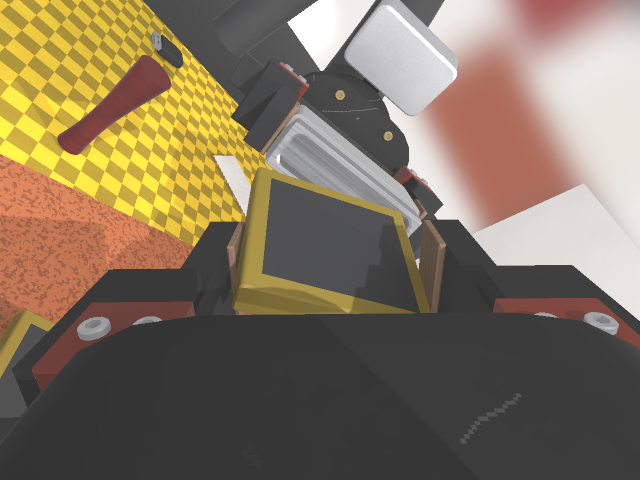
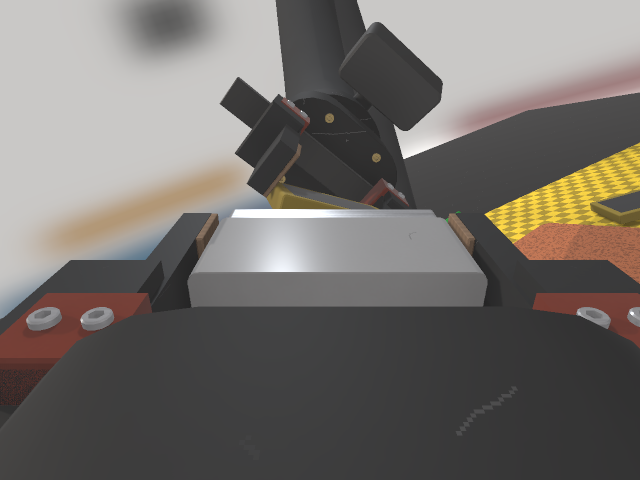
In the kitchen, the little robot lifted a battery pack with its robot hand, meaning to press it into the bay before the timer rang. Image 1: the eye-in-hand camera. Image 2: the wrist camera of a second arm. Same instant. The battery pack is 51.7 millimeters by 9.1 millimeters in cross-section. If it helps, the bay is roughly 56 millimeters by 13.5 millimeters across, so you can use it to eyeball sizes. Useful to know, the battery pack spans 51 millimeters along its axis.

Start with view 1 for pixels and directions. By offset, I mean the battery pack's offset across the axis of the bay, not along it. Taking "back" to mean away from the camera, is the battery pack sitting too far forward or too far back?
too far forward
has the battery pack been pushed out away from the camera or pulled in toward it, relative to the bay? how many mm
pulled in toward the camera, 3.8 mm
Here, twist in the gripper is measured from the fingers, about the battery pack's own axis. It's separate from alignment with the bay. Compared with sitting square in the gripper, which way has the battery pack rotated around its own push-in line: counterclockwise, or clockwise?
It has rotated clockwise, by 23 degrees.
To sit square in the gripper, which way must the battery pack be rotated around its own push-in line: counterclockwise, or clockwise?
It must be rotated counterclockwise, by 23 degrees.
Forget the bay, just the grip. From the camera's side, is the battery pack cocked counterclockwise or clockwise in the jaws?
clockwise
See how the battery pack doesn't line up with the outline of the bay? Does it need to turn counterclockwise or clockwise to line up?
clockwise
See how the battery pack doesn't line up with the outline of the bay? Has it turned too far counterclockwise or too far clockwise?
counterclockwise
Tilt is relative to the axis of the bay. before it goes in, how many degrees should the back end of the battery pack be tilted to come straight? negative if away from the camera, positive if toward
+16°
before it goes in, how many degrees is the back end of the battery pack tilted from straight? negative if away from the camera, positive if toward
-16°
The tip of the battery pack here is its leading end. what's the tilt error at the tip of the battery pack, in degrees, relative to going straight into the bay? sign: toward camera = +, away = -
+16°
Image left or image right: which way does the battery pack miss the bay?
Image left
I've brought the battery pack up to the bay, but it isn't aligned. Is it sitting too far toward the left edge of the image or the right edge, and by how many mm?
The left edge, 6.6 mm
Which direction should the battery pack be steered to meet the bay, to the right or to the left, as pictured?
It should be steered to the right.
